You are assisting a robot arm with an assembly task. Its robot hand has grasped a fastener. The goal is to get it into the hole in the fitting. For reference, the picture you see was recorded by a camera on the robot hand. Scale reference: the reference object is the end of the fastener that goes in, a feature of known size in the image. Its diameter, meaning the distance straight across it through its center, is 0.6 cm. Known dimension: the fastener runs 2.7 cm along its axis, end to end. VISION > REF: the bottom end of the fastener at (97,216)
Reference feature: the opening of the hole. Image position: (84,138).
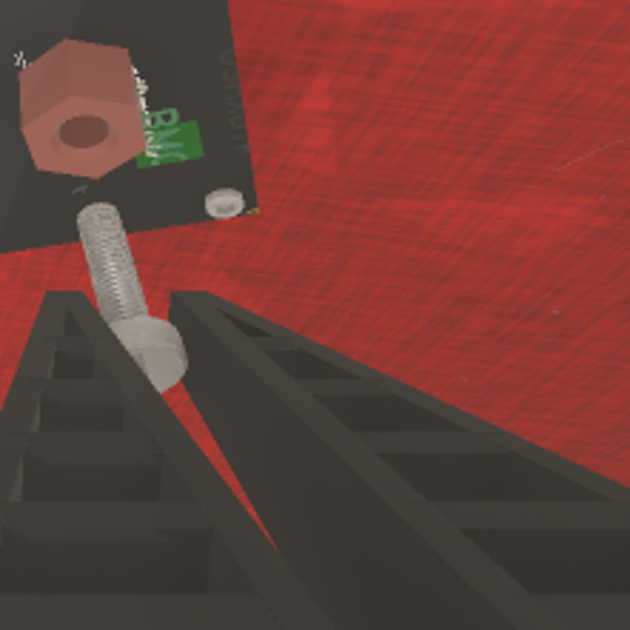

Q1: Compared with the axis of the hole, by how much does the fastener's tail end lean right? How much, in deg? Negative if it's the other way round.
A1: +7

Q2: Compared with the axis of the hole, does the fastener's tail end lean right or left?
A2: Right

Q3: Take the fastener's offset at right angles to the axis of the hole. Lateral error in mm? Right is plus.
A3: 1 mm

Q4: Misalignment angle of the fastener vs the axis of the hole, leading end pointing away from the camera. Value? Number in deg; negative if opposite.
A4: +7

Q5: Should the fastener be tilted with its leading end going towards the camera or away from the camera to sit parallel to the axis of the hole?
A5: Towards
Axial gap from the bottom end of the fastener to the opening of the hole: 15 mm
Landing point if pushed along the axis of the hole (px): (89,139)
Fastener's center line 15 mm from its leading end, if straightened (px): (107,307)
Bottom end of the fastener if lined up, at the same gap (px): (92,216)
